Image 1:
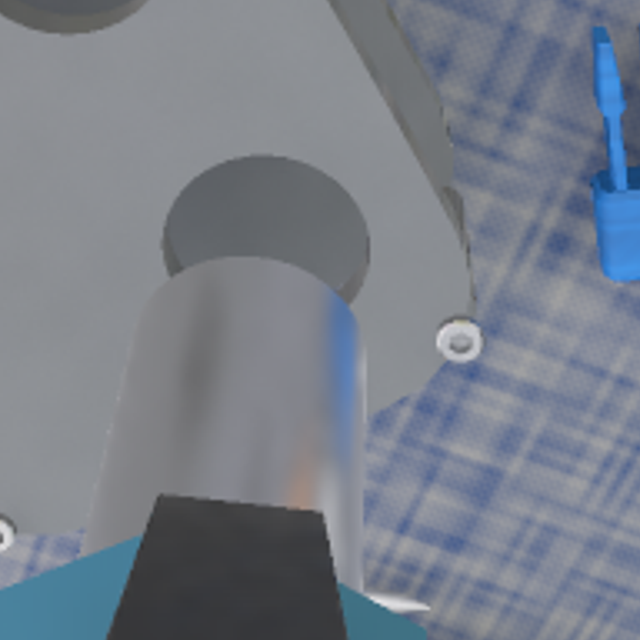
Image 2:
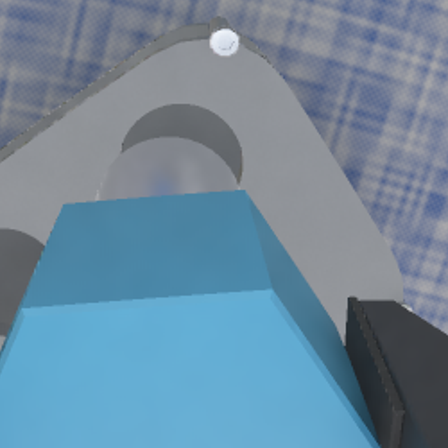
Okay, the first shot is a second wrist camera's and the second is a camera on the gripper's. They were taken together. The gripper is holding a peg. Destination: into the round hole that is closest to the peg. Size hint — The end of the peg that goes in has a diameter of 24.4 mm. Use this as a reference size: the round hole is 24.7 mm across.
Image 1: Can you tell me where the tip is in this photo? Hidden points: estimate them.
(249, 349)
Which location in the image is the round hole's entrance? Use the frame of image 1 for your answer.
(266, 249)
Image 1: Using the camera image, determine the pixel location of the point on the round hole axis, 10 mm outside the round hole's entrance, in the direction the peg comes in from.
(262, 290)
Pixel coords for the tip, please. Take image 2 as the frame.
(169, 204)
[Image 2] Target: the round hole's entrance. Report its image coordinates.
(180, 164)
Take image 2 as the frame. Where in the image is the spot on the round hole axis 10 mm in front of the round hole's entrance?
(180, 177)
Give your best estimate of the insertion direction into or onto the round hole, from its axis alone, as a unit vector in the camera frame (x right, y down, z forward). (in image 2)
[-0.02, -0.43, 0.90]
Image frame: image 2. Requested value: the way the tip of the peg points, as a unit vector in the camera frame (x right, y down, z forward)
[-0.03, -0.44, 0.90]
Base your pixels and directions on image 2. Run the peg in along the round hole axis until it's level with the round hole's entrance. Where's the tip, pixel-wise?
(172, 168)
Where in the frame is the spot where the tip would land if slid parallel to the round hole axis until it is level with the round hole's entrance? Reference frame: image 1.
(261, 236)
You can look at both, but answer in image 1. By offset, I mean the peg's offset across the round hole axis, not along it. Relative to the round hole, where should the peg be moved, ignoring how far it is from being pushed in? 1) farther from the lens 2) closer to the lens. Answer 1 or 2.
1
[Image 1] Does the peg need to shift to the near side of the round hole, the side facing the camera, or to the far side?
far
